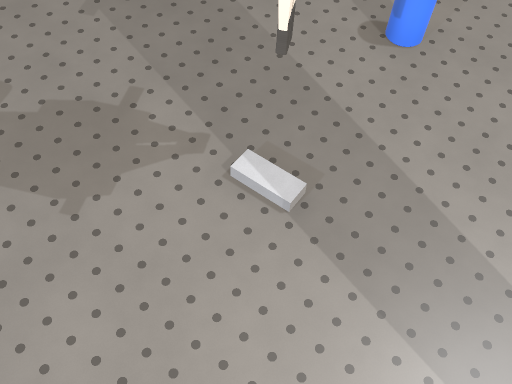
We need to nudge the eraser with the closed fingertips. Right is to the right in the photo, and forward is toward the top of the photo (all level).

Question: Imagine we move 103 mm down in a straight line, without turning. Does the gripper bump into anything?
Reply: Yes
